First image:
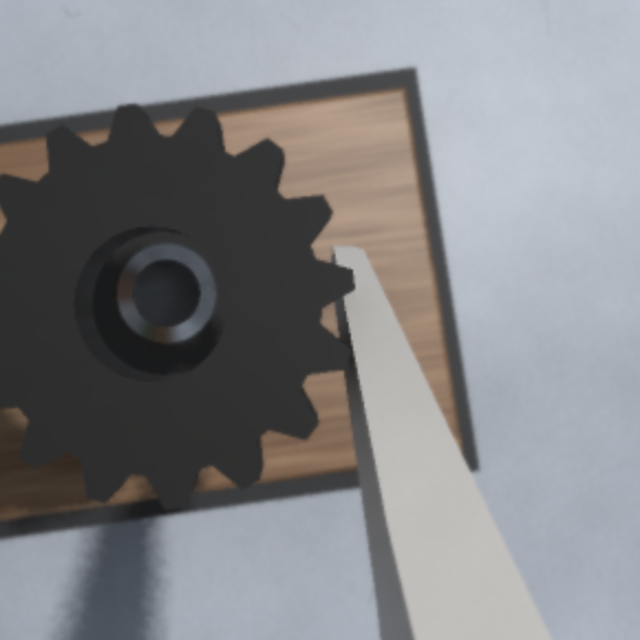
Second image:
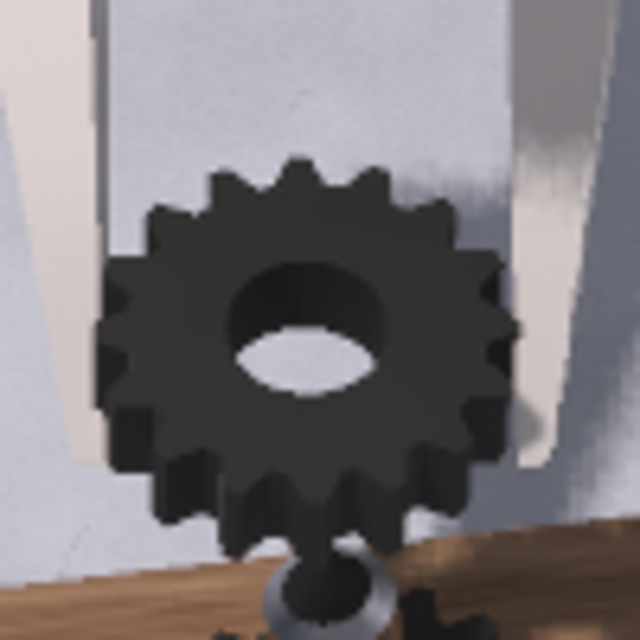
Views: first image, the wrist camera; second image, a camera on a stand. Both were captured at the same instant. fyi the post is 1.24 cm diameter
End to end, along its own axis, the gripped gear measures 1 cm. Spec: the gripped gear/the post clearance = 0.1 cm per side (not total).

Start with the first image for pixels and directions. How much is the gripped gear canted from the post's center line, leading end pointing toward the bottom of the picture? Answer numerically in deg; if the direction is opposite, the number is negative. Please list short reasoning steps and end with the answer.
Leading end at (163, 303)
10 mm back along its center line: (151, 303)
If it were straight, that would be at (163, 303)
The difference has a component of 0.2 px toward the bottom of the picture
At about 10.75 px/mm, that's 0.2 / 10.75 = 0.0 mm
Its rear end leans asin(0.0 / 10) = 0° that way
Answer: 0

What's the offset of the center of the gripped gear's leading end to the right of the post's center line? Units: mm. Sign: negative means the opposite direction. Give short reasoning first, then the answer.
Leading end at (163, 303), post at (166, 293)
Gap along the axis ≈ 29.6 mm
Pushed straight on, it lands at (161, 301)
Its miss has a component of 5.1 px to the left
Scale that way ≈ 8.07 px/mm
Offset = 5.1 / 8.07 = 0.6 mm
Answer: -0.6

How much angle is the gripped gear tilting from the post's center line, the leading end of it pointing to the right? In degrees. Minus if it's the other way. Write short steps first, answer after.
Leading end at (163, 303)
10 mm back along its center line: (151, 303)
If it were straight, that would be at (163, 303)
The difference has a component of 12.6 px to the left
At about 10.72 px/mm, that's 12.6 / 10.72 = 1.2 mm
Its rear end leans asin(1.2 / 10) = 7° that way, so its leading end points to the right
Answer: 7

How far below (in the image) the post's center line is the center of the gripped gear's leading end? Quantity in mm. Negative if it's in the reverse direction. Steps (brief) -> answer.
Leading end at (163, 303), post at (166, 293)
Gap along the axis ≈ 29.6 mm
Pushed straight on, it lands at (161, 301)
Its miss has a component of 8.8 px toward the bottom of the picture
Scale that way ≈ 8.1 px/mm
Offset = 8.8 / 8.1 = 1.1 mm
Answer: 1.1
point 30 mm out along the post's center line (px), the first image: (169, 292)
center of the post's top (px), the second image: (327, 587)
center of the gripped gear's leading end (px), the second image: (304, 393)
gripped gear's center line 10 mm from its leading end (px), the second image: (307, 328)
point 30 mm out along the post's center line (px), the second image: (296, 400)
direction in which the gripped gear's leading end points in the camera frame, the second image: [-0.12, 0.62, 0.78]
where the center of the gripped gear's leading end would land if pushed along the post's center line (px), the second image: (334, 578)

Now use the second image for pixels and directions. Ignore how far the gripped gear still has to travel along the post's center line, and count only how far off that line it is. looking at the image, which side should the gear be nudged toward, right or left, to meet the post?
left
